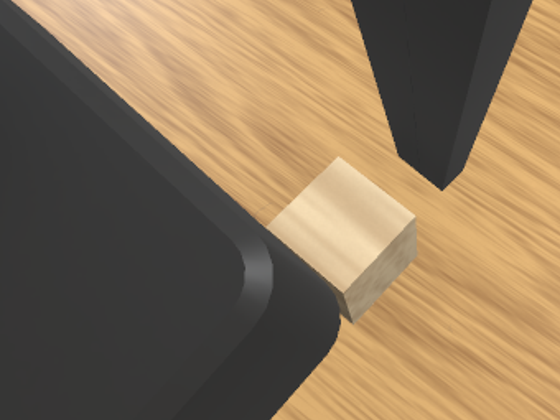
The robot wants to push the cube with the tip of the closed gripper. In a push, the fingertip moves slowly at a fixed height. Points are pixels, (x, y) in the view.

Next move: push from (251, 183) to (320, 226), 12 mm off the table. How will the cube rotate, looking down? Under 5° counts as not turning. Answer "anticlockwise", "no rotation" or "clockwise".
no rotation
